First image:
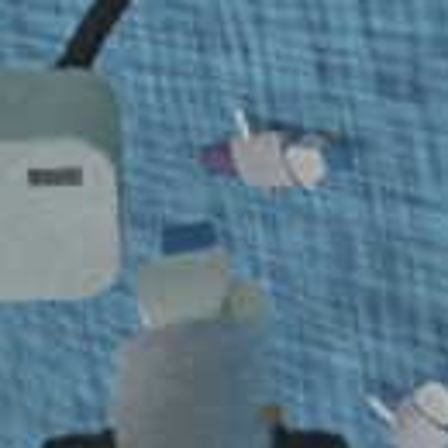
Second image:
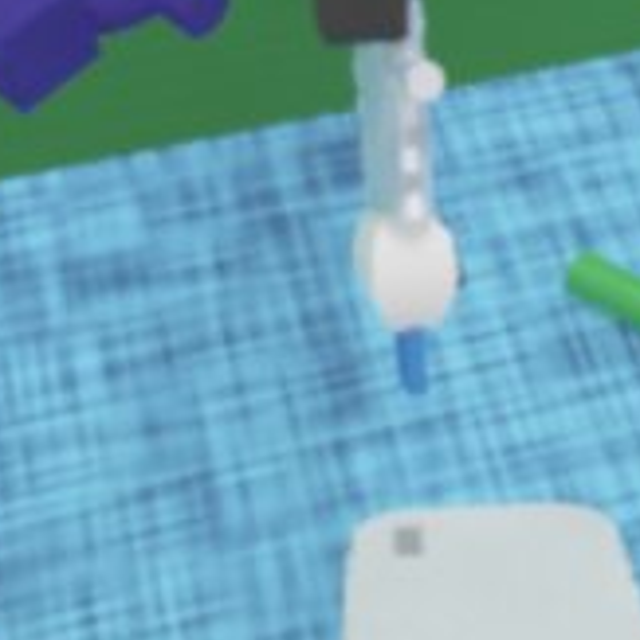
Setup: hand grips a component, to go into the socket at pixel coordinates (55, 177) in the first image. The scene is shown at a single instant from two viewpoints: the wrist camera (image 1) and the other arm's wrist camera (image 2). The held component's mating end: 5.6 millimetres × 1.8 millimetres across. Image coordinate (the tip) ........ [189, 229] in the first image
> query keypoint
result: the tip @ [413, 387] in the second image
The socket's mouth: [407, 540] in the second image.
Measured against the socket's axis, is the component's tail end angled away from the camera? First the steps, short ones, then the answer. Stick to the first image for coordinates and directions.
If it were straight, the component would be seen about 38° from end-on
It's seen about 36° from end-on
Its tail end leans 38 - 36 = 2° towards the camera, so its tip points away from the camera
Answer: no
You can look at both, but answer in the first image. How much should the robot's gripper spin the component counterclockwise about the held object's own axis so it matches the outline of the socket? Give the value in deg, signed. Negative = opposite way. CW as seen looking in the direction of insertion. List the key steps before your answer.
Across its tip, its midline runs from [164, 234] to [213, 225]
Matched to the socket, that would run from [163, 230] to [214, 229]
So it's rolled about 12° counterclockwise
Answer: -12
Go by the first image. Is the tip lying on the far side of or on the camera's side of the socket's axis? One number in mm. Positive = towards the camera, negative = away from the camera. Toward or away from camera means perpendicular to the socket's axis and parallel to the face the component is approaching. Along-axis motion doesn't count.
-0.1
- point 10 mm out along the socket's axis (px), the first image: [49, 231]
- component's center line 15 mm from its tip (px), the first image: [190, 321]
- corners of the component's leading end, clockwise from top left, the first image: [162, 227], [212, 218], [215, 231], [166, 240]
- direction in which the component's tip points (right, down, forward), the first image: [0.00, -0.41, 0.91]
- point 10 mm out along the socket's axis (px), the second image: [403, 433]
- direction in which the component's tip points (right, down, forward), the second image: [0.05, 0.96, 0.27]
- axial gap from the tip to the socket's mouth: 9.2 mm
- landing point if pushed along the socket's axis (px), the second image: [416, 476]
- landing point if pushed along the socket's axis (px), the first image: [186, 180]
